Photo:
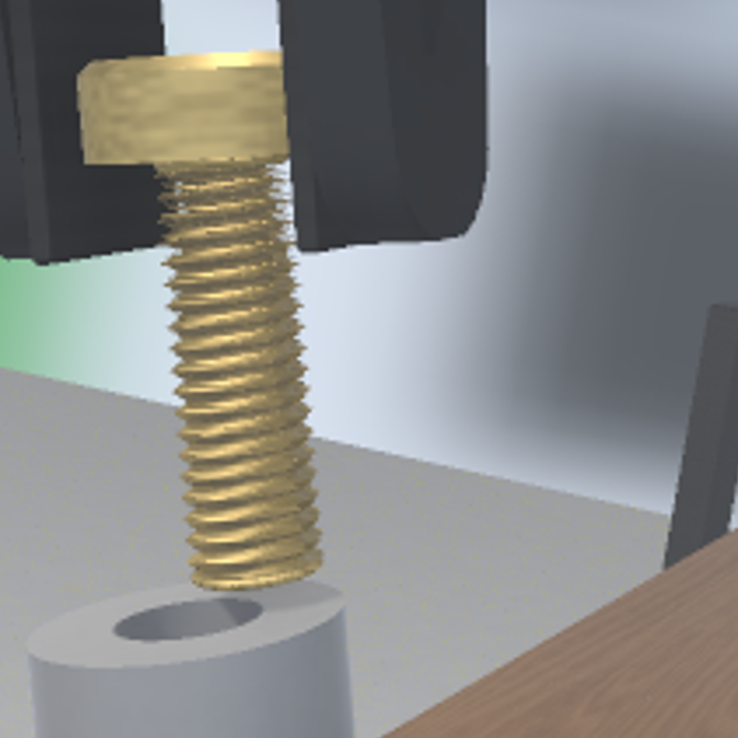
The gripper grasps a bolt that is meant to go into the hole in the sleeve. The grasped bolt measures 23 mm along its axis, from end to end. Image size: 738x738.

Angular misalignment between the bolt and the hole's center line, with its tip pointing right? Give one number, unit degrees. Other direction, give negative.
0.1

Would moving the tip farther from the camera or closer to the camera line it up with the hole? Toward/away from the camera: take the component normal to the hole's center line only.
Closer

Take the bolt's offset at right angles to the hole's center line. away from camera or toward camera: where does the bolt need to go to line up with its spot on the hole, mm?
toward camera, 1.6 mm
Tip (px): (258, 573)
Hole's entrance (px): (189, 619)
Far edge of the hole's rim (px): (189, 601)
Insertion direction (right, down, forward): [0.06, 1.00, 0.08]
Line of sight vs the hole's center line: 75.5°
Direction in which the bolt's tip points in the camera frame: [0.06, 0.99, 0.08]
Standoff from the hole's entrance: 1.2 mm
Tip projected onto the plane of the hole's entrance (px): (260, 599)
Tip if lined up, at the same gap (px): (187, 592)
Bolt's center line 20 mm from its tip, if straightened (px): (221, 132)
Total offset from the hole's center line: 3.5 mm
